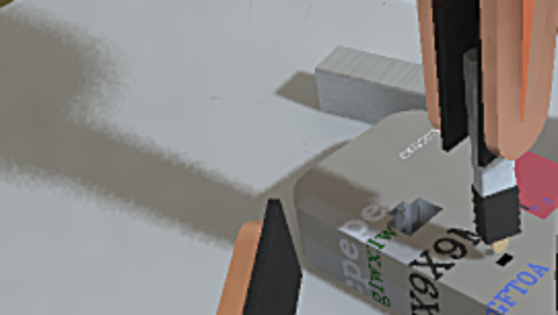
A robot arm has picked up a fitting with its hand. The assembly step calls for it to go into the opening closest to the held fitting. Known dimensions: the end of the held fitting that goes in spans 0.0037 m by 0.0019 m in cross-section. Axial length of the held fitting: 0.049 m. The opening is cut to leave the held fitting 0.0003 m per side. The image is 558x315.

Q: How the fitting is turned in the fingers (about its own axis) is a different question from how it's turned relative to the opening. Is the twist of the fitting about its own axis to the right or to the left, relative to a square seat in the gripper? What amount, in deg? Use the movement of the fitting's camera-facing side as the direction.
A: Hard to tell from this view: probably between 54° left and 11° left. I'd look again from closer, or from another side.
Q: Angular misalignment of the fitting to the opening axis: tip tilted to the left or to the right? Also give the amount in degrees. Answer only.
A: 4° right
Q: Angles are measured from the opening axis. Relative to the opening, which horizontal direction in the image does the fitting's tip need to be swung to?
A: Left
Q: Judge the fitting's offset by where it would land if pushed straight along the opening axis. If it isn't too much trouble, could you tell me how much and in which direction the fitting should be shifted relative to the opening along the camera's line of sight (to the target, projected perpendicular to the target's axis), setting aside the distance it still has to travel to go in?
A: 1.4 mm away from the camera
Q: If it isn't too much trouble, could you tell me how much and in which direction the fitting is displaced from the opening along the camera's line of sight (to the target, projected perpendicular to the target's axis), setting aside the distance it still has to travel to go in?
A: 1.4 mm toward the camera
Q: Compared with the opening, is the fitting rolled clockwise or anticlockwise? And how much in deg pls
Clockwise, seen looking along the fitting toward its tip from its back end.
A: Can't tell exactly from this view: probably between 36° clockwise and 8° anticlockwise. A closer look or another angle would help.
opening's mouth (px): [504, 259]
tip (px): [499, 250]
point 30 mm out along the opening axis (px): [506, 150]
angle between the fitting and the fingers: 4°
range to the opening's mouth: 20.9 cm
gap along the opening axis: 0.0040 m
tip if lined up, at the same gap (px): [504, 246]
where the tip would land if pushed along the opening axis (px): [499, 264]
